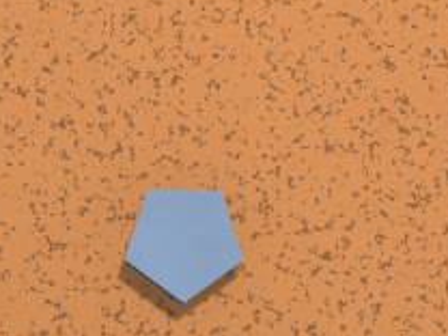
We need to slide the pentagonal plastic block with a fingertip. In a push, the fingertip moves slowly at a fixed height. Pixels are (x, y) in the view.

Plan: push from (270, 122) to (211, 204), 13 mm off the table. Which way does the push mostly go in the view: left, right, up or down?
down

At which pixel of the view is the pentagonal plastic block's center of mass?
(183, 242)

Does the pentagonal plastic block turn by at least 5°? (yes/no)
no
